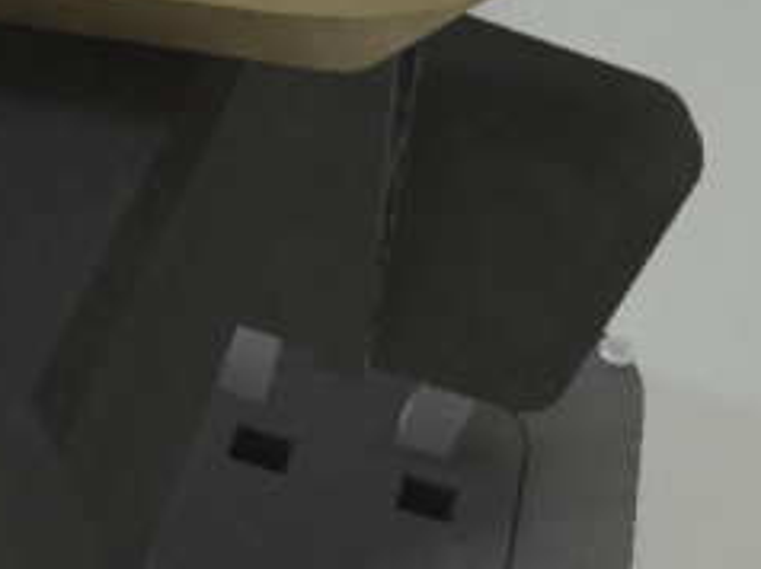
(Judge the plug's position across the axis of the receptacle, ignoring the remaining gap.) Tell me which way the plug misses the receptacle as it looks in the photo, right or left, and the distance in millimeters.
Left, 4 millimeters
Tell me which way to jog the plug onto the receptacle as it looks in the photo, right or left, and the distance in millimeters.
Right, 4 millimeters
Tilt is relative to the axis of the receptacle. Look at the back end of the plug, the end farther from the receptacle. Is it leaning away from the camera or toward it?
Away
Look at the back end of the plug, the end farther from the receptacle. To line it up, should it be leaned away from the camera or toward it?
Toward it
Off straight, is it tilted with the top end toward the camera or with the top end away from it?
Top away
